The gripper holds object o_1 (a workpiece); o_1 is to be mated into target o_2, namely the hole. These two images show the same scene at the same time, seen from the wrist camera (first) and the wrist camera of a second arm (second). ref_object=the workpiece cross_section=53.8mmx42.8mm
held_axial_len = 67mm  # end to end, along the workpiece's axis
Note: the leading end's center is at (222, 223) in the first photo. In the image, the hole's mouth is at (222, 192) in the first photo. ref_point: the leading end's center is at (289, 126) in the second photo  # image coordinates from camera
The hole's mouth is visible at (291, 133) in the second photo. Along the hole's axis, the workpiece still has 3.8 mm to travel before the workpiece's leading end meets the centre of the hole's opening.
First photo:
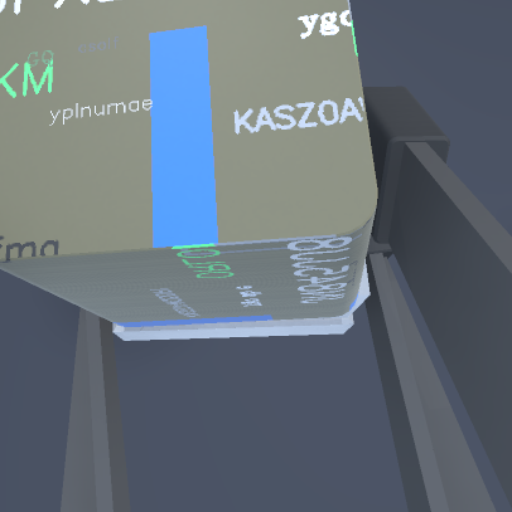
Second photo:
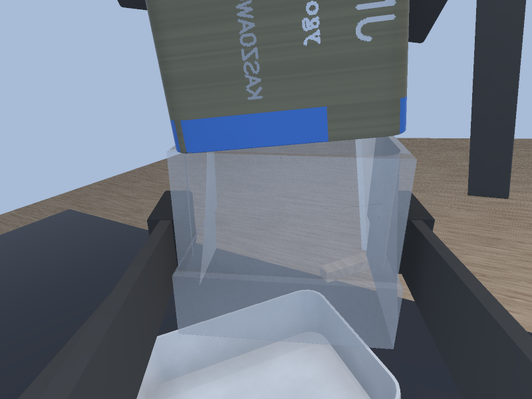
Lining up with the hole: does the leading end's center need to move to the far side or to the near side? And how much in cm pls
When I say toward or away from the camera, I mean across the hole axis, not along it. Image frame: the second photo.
Far side, 0.83 cm
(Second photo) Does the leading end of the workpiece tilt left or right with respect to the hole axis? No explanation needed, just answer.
Right
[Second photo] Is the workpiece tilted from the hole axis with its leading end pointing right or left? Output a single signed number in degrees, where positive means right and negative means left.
7
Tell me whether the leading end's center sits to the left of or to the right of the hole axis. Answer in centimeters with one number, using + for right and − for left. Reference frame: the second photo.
-0.06
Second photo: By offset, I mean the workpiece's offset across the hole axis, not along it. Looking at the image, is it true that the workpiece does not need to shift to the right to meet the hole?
No
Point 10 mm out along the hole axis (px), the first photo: (221, 178)
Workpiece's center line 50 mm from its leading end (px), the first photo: (178, 140)
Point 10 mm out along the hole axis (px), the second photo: (292, 99)
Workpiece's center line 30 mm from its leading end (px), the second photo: (278, 5)
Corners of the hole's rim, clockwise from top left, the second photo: (176, 150), (216, 117), (374, 121), (406, 156)
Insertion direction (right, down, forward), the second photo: [0.00, 0.93, 0.38]
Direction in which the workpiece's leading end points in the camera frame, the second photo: [0.11, 0.92, 0.37]
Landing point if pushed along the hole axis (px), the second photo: (289, 139)
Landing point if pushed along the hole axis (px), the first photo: (223, 227)
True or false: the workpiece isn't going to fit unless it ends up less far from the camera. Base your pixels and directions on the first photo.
False
